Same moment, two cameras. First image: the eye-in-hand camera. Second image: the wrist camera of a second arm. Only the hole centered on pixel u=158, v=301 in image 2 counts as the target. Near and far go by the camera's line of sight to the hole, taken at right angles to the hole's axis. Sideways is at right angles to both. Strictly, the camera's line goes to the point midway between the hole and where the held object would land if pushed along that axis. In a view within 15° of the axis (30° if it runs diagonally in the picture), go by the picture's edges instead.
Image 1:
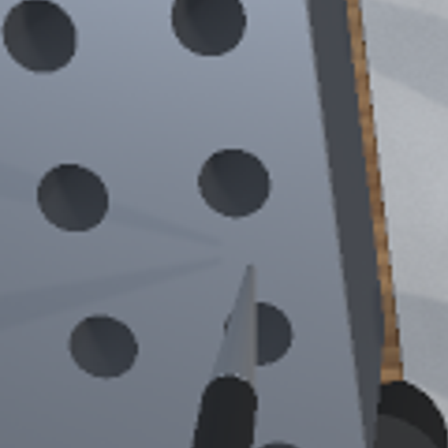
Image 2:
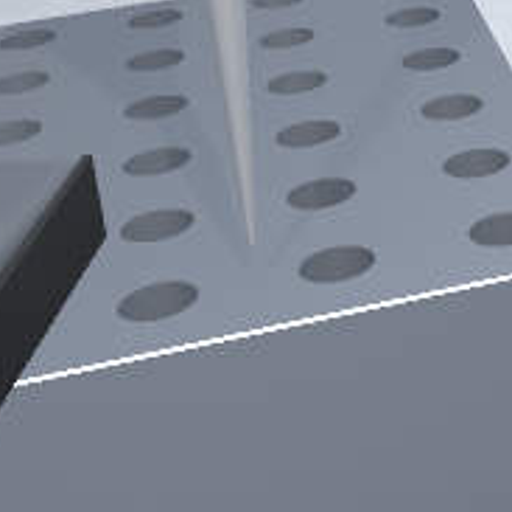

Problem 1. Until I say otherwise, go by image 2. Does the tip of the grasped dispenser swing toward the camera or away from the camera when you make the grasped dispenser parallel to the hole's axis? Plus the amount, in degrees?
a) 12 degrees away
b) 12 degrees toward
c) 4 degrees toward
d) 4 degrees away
c
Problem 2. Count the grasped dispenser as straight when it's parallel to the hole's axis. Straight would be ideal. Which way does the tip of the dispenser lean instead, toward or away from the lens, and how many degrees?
Away from the lens, 4°
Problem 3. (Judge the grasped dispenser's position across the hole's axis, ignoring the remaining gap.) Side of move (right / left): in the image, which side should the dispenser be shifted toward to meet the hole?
Left
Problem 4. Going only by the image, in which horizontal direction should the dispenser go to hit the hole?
Leftward
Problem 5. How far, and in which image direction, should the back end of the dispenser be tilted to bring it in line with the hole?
2° to the left
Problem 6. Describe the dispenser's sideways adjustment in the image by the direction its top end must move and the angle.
Left, 2°
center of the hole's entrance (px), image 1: (258, 333)
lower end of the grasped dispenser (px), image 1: (250, 267)
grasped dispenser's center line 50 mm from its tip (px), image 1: (228, 407)
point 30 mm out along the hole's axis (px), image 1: (232, 422)
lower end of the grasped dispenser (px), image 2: (252, 241)
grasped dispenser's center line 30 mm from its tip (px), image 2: (230, 42)
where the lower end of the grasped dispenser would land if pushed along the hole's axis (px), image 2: (258, 285)
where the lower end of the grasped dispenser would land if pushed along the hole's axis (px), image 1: (256, 251)
